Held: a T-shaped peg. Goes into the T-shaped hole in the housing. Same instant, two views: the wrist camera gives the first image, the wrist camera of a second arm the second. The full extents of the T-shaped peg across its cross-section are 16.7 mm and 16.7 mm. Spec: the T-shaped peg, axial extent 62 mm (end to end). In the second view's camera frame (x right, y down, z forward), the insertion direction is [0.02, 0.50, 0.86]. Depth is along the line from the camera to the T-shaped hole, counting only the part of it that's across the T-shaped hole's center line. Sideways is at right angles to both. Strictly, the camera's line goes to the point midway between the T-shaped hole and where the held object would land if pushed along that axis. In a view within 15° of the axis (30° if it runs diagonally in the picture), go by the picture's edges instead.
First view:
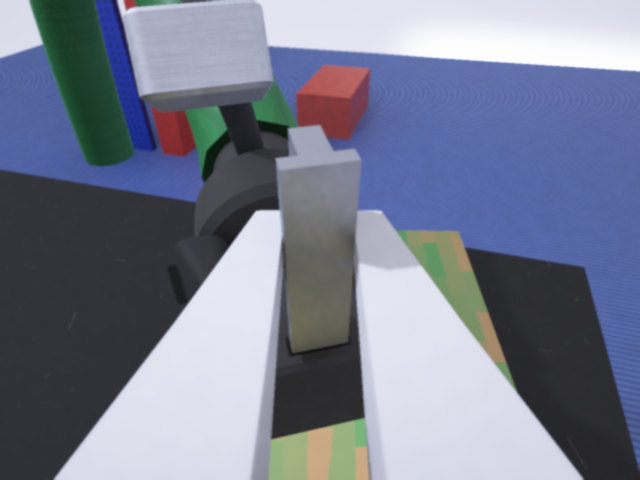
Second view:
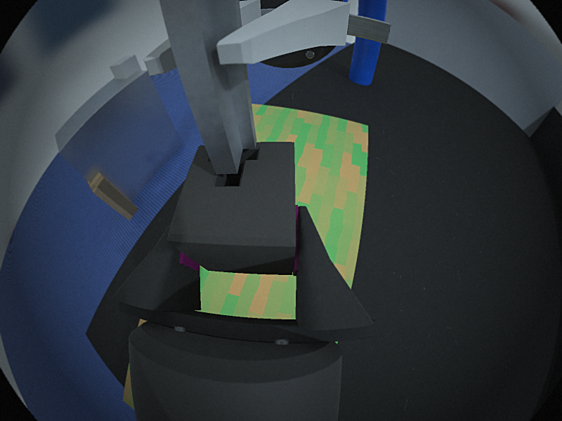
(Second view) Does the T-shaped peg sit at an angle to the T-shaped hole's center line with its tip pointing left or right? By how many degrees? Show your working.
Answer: Tip at (231, 156)
50 mm back along its center line: (195, 8)
If it were straight, that would be at (195, 9)
The difference has a component of 0.2 px right
At about 4.51 px/mm, that's 0.2 / 4.51 = 0.0 mm
Its tail end leans asin(0.0 / 50) = 0° that way
Answer: 0°
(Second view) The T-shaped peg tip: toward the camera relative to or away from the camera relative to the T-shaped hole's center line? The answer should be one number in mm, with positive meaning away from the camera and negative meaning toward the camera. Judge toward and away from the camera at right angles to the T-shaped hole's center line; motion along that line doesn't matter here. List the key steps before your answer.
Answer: The second view: tip at (231, 156), T-shaped hole at (230, 165)
The first view: tip at (314, 325), T-shaped hole at (314, 325)
Let g be the gap along the axis, d the offset away from the second view's camera, and s the offset to the right in the second view
s ≈ 1.1 mm
In the second view it looks 3.0 mm out along the axis: 0.72 g + 0.7 d - 0.01 s = 3.0
In the first view it looks -0.1 mm out along the axis: 0.6 g - 0.65 d - 0.45 s = -0.1
Solving: g = 2.5 mm, d = 1.7 mm
Answer: 1.7
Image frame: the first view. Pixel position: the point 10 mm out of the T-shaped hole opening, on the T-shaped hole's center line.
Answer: (313, 304)
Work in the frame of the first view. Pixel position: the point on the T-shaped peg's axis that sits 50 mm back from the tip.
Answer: (312, 192)
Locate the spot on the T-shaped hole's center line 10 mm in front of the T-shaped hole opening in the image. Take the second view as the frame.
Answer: (224, 144)
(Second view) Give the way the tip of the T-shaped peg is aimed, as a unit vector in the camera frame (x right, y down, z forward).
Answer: [0.01, 0.50, 0.86]
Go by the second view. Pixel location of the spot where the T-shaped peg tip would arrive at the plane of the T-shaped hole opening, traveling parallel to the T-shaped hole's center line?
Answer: (232, 161)
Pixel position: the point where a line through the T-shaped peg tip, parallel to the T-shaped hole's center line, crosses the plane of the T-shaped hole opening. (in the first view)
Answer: (314, 330)
